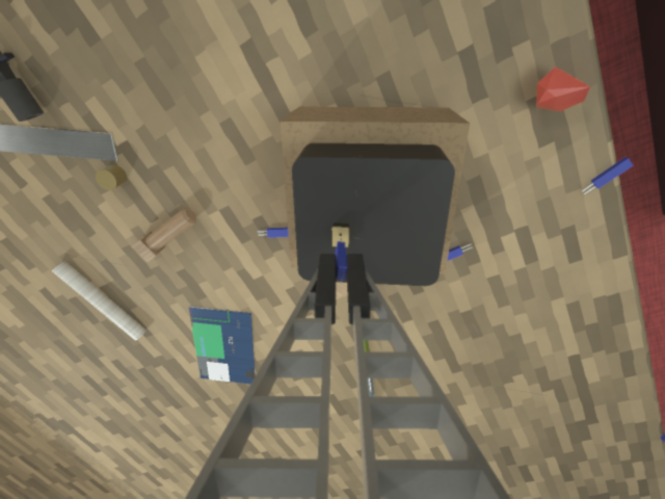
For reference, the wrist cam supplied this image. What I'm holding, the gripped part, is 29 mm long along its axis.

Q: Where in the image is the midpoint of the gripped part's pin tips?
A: x=339, y=239

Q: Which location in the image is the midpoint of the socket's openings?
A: x=340, y=237

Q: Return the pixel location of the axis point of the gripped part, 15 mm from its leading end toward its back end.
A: x=340, y=255

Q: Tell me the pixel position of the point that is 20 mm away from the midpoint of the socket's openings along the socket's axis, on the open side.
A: x=336, y=258

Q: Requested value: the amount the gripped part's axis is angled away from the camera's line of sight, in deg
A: 27

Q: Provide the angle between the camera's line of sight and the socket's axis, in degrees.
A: 27

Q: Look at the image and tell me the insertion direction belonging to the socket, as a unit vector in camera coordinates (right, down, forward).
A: [0.09, -0.48, 0.87]

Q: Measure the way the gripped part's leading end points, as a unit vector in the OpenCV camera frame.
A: [-0.01, -0.48, 0.88]

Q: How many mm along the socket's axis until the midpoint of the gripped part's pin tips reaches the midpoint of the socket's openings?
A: 2.5 mm

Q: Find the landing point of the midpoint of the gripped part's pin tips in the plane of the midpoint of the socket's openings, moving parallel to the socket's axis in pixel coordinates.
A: x=340, y=237

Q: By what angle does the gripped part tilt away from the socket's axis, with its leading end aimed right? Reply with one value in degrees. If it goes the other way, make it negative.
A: -6

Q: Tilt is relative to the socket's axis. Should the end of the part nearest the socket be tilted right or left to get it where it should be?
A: right

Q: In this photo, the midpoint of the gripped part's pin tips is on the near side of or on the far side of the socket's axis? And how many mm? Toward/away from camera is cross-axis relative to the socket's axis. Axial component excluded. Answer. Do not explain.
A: 0.1 mm to the far side

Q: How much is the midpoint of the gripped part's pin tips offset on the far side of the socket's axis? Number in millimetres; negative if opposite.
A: +0.1

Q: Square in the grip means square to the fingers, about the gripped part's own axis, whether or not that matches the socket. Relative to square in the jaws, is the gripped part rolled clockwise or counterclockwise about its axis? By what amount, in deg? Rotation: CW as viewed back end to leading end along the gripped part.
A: Can't tell exactly from this view: probably between 29 degrees clockwise and 10 degrees counterclockwise. A closer look or another angle would help.

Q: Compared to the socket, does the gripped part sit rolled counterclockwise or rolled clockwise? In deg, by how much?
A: Unclear from this view: somewhere between 40 degrees clockwise and 1 degree clockwise. I'd look again from closer, or from another side.

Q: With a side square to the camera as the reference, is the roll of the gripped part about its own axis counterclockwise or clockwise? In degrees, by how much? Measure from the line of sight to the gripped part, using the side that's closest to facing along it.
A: Can't tell exactly from this view: probably between 44 degrees clockwise and 5 degrees clockwise. A closer look or another angle would help.
